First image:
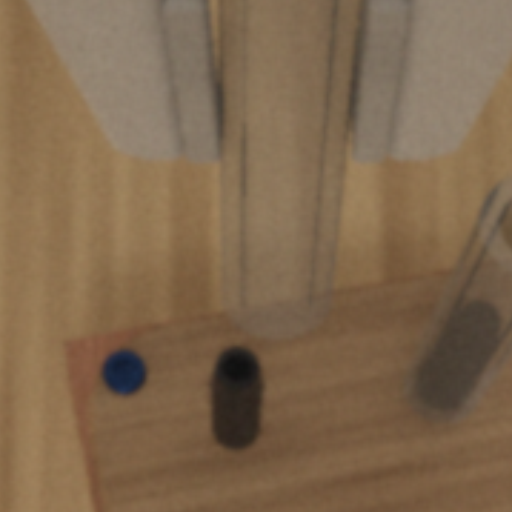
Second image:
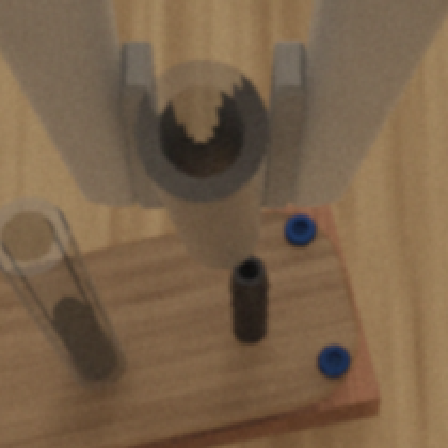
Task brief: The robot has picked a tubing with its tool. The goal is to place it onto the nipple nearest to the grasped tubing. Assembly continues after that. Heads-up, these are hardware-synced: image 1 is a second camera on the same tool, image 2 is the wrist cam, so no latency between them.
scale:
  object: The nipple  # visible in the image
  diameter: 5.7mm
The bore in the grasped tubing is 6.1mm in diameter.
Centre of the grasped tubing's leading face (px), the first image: [276, 299]
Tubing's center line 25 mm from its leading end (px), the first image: [288, 38]
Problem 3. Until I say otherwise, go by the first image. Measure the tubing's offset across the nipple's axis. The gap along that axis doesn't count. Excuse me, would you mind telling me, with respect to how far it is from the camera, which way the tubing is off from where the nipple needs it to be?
Too far from the camera
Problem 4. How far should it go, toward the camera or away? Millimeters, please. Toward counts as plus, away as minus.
+1.5 mm
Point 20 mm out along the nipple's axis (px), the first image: [239, 282]
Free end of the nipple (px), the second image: [248, 270]
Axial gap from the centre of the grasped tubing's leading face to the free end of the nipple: 13.8 mm
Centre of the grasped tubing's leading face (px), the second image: [220, 228]
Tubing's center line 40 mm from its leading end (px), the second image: [202, 133]
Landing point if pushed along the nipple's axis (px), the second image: [224, 279]
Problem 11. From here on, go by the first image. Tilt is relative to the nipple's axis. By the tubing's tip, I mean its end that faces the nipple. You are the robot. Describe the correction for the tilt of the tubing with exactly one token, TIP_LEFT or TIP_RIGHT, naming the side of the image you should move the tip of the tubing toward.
TIP_LEFT
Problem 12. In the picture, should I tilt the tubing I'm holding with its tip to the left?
Yes
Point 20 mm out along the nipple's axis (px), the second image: [247, 188]
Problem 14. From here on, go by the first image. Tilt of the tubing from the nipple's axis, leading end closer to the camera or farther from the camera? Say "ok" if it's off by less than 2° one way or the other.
Closer
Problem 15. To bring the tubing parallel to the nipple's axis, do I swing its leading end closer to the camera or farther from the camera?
Farther
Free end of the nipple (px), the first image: [237, 367]
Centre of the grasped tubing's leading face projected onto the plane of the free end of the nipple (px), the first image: [270, 355]
